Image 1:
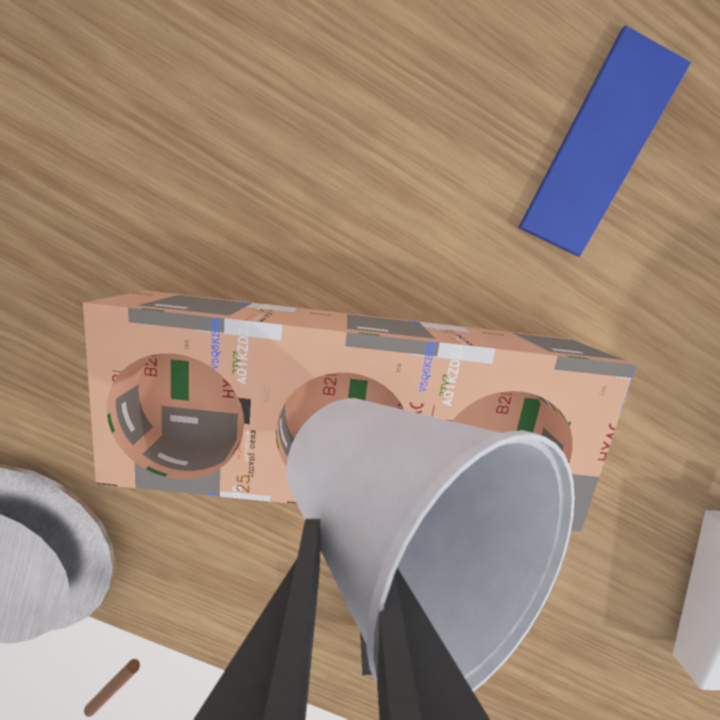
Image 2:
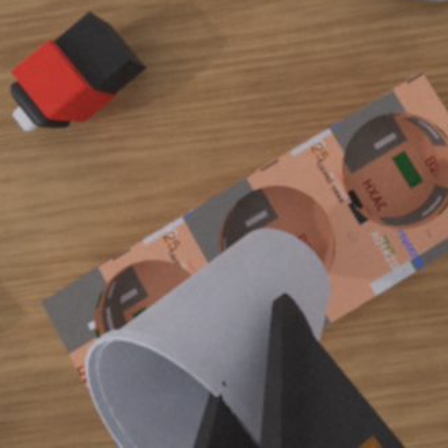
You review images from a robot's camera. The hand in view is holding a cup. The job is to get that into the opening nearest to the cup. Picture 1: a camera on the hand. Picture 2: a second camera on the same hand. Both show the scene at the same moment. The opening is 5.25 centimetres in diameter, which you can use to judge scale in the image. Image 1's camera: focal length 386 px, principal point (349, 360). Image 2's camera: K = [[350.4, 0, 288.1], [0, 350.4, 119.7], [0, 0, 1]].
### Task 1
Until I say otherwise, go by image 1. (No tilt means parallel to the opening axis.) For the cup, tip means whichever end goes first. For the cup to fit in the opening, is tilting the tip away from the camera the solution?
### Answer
No
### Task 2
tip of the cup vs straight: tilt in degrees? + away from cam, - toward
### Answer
+3°
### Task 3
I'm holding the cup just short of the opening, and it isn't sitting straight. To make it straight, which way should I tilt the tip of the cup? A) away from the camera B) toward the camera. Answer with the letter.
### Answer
B
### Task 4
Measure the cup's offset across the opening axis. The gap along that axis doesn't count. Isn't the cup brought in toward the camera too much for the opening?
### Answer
Yes
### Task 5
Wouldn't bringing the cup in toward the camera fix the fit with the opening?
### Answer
No
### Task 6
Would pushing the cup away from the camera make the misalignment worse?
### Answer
No
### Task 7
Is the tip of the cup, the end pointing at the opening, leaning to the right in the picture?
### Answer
No
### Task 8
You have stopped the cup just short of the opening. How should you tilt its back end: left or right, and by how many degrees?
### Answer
Left, 32°
